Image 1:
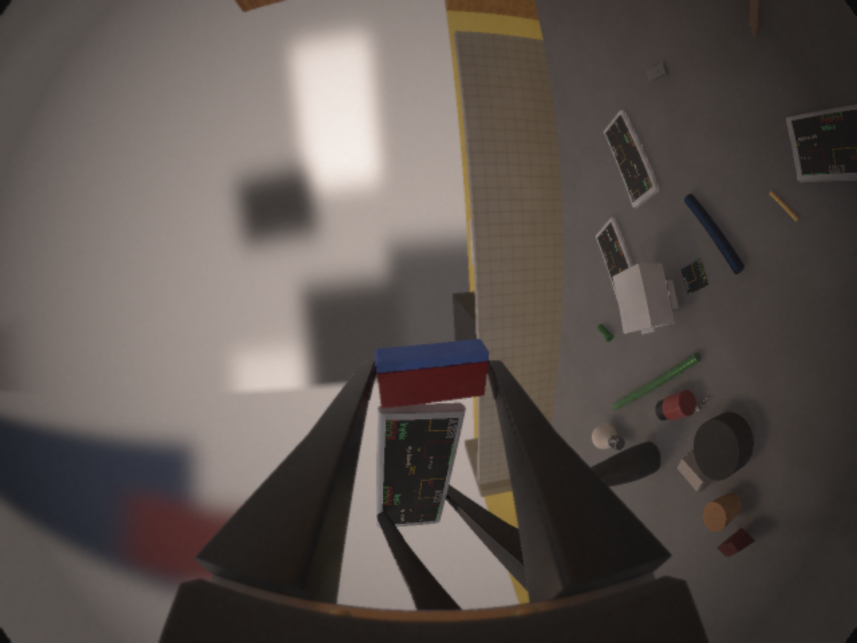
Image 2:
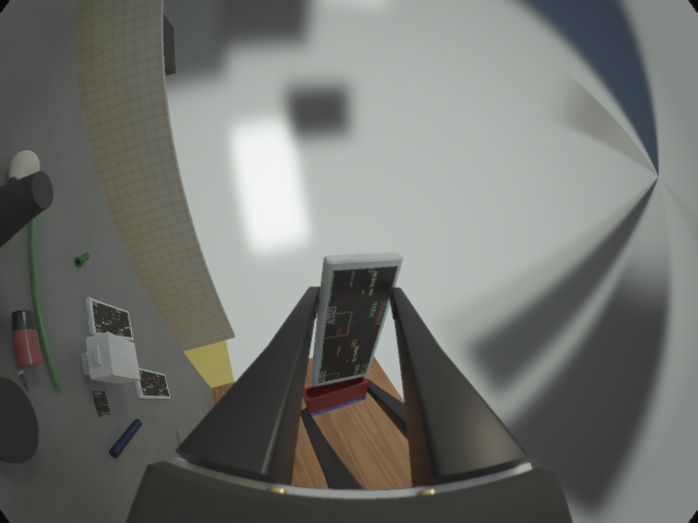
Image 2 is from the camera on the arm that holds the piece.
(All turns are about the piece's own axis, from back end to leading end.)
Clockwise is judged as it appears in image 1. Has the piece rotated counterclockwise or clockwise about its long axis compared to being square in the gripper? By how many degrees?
Clockwise, 22.6 degrees

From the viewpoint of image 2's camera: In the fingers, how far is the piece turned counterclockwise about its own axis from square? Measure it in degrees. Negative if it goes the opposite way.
22.6

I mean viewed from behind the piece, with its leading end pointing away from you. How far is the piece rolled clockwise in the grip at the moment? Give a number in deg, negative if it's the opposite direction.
-22.6
